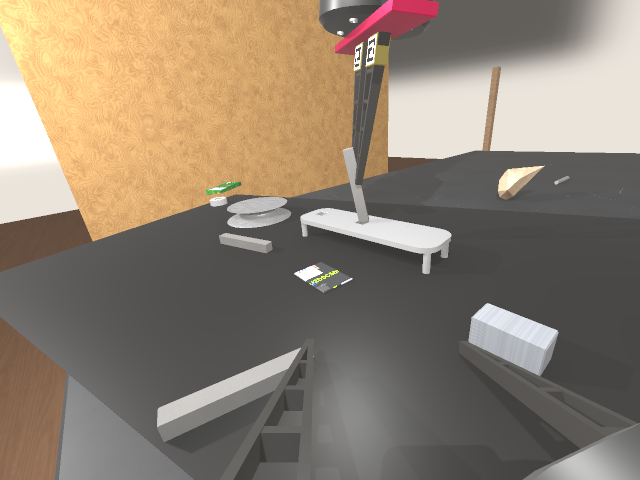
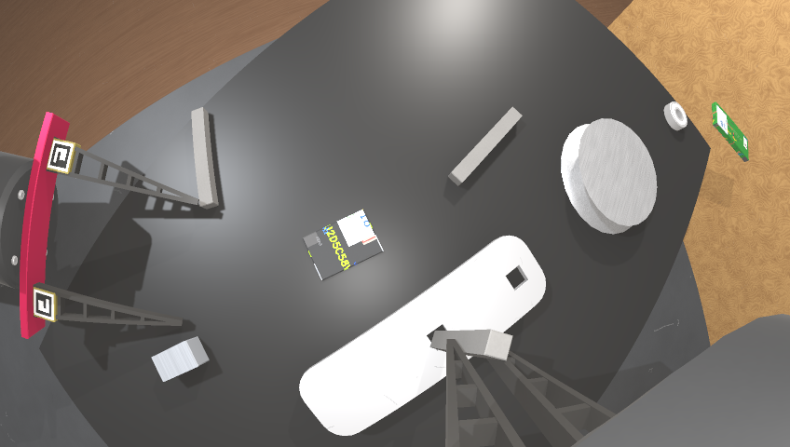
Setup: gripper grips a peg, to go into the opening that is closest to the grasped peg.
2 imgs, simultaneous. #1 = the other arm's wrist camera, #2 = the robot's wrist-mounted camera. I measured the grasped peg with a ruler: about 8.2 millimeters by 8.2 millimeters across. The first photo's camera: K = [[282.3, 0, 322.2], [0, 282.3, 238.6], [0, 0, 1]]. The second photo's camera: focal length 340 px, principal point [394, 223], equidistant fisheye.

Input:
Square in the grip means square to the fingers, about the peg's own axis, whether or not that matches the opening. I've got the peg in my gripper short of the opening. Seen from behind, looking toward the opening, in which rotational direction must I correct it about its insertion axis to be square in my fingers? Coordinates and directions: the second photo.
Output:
Counter-clockwise
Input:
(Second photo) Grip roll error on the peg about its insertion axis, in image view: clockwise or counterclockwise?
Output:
clockwise
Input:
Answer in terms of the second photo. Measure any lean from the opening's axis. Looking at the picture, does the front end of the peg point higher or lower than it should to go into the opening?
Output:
lower
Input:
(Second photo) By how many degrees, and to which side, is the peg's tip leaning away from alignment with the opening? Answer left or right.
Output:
5 degrees, left
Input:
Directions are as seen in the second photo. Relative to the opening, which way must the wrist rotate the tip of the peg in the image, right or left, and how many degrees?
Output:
Right, 5 degrees
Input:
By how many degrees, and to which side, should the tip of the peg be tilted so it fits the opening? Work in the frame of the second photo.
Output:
5° to the right
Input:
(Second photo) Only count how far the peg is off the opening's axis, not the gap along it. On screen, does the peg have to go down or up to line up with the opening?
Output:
Up
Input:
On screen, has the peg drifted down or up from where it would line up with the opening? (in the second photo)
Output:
Down
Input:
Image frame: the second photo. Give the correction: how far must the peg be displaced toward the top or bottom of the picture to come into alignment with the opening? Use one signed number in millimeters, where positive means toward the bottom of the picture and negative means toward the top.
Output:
-2 mm
